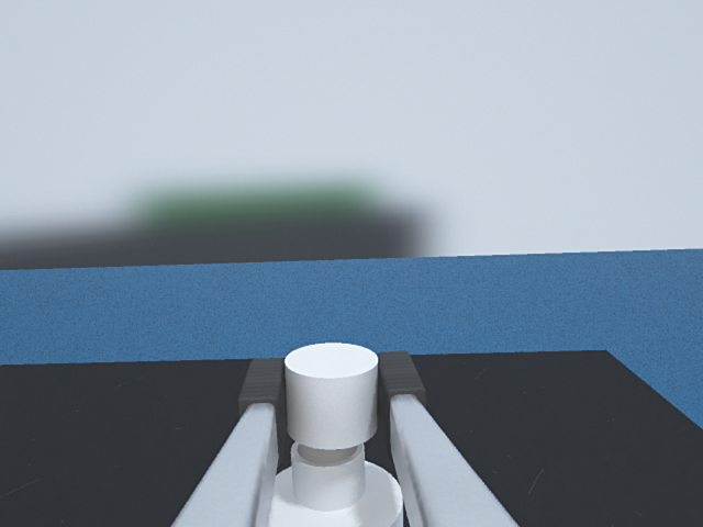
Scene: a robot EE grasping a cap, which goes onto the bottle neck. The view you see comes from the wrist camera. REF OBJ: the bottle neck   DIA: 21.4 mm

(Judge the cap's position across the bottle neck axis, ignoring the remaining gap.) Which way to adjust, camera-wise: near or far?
Far.
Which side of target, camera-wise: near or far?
Near.
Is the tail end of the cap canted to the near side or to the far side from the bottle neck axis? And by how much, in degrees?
0 deg
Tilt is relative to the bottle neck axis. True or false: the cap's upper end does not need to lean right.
true
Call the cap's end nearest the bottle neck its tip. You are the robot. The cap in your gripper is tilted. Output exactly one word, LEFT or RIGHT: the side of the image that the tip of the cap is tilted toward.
LEFT
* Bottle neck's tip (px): (327, 446)
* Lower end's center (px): (332, 426)
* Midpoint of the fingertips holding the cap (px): (331, 385)
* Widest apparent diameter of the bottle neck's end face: 70 px
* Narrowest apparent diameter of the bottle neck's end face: 37 px
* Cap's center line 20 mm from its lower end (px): (331, 360)
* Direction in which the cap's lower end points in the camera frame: [0.00, 0.98, 0.20]
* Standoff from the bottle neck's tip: 7.3 mm
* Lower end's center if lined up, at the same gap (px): (326, 423)
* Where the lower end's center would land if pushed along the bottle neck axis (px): (333, 449)
